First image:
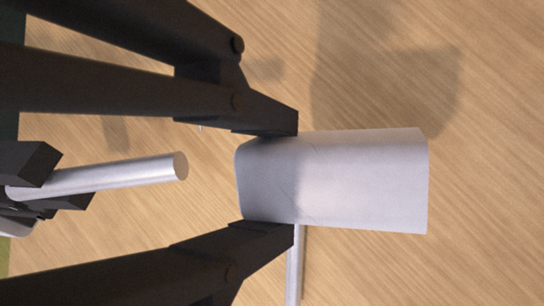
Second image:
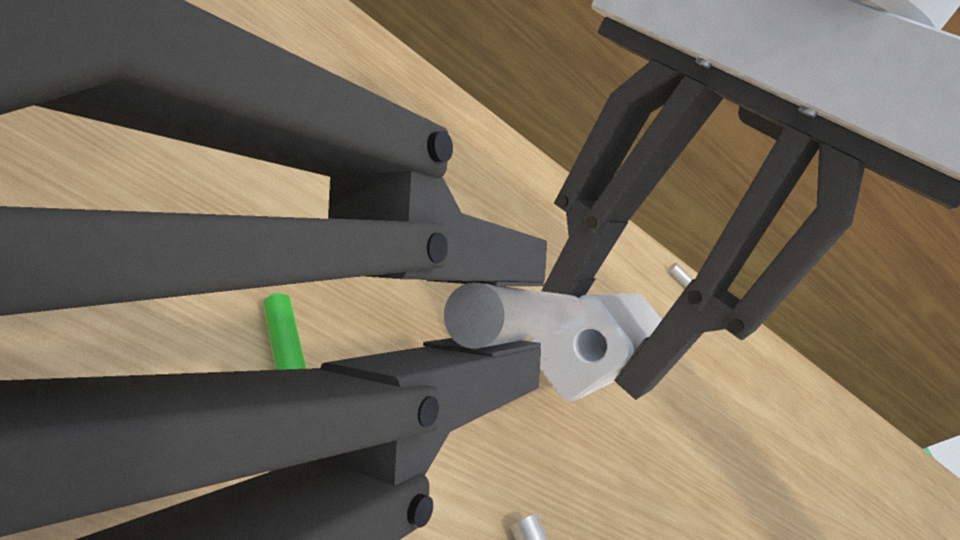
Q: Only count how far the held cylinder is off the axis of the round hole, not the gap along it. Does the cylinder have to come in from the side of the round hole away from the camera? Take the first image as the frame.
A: No
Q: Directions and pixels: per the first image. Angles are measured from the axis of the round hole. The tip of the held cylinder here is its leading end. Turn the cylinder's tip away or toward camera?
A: toward
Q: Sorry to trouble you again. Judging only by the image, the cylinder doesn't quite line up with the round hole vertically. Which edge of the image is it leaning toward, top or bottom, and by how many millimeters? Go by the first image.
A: Top, 6 mm
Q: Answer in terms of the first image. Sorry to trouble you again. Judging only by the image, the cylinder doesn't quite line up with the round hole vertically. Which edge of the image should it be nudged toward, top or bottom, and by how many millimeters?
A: Bottom, 6 mm
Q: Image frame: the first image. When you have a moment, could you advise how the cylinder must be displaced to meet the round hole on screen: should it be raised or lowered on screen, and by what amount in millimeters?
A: Lowered, 6 mm
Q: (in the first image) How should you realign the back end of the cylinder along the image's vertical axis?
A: Tilt it up
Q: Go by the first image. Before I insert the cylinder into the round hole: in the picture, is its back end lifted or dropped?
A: Dropped
